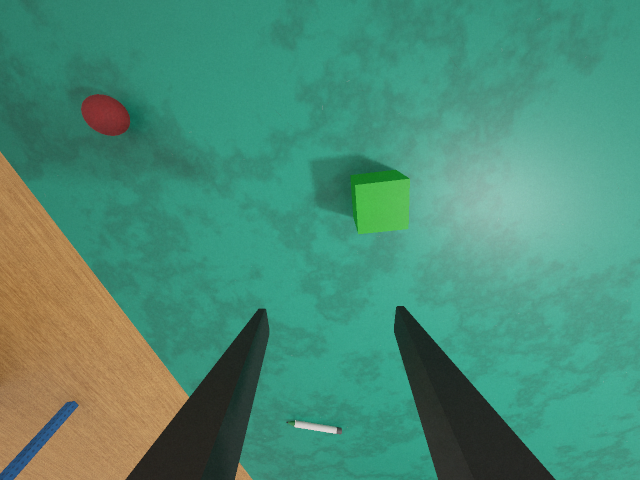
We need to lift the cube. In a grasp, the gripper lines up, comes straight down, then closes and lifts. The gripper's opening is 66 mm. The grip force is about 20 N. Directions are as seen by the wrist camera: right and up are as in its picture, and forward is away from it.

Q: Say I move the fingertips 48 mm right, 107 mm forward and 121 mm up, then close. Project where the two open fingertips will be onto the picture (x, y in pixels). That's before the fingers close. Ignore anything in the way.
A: [341, 157] and [411, 154]

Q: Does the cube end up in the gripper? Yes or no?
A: No

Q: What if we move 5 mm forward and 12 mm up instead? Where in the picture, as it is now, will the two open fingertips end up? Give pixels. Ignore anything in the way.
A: [270, 295] and [392, 292]

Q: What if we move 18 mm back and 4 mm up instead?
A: [259, 323] and [406, 321]
